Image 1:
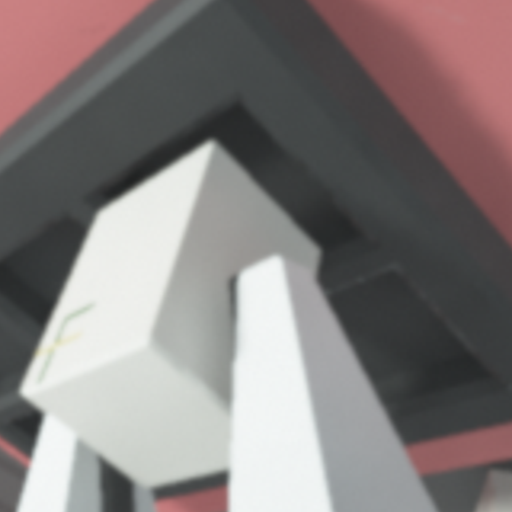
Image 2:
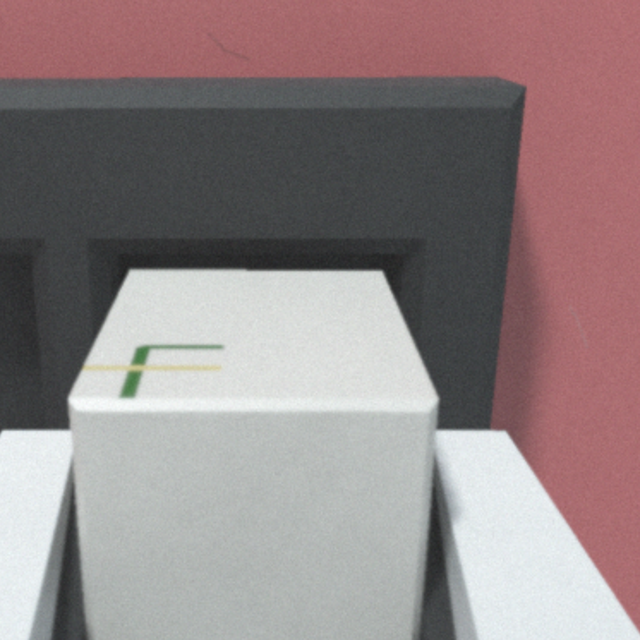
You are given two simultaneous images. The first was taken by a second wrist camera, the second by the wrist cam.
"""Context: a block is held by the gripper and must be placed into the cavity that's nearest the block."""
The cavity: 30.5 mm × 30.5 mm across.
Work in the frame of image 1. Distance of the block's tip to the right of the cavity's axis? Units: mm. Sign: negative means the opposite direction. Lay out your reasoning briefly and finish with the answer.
Leading end at (206, 228), cavity at (224, 221)
Gap along the axis ≈ 4.4 mm
Pushed straight in, it lands at (212, 210)
Its miss has a component of 14.6 px left
Scale that way ≈ 6.25 px/mm
Offset = 14.6 / 6.25 = 2.3 mm
Answer: -2.3
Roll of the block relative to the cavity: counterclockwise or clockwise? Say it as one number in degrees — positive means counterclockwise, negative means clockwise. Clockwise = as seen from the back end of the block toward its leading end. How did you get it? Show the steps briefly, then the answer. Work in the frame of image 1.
Across its leading end, its midline runs from (156, 179) to (253, 274)
Matched to the cavity, that would run from (156, 179) to (253, 274)
So it's rolled about 0°
Answer: 0
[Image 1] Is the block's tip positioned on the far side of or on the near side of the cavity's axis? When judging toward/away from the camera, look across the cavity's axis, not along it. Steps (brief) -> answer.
Image 1: leading end at (206, 228), cavity at (224, 221)
Image 2: leading end at (255, 388), cavity at (255, 399)
Let g be the gap along the axis, d the offset away from image 1's camera, and s the offset to the right in image 1
s ≈ -2.3 mm
In image 1 it looks 1.7 mm out along the axis: 0.67 g + 0.74 d + 0.01 s = 1.7
In image 2 it looks -0.1 mm across the axis (right is positive): -0.8 d + 0.6 s = -0.1
Solving: g = 4.3 mm, d = -1.6 mm
Answer: near side
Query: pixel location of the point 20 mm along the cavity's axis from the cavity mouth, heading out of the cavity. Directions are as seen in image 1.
(198, 310)
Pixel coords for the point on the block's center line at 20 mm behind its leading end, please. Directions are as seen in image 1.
(177, 322)
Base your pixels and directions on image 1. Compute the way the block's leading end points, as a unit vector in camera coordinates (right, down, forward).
[0.32, -0.73, 0.61]
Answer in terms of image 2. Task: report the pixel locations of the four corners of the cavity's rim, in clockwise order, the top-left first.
(107, 258), (405, 258), (388, 525), (122, 524)
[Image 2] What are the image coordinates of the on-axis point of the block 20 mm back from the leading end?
(254, 465)
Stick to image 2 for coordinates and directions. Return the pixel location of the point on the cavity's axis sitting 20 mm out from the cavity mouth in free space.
(256, 474)
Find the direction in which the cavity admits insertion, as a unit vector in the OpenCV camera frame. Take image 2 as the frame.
[0.01, -0.43, 0.90]
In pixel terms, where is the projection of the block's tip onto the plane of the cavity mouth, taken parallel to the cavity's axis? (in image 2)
(255, 374)
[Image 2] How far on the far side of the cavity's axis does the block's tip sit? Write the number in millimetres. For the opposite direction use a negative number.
-2.9
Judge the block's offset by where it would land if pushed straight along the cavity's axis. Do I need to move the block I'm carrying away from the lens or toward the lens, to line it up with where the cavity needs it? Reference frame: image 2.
I need to move it away from the lens.
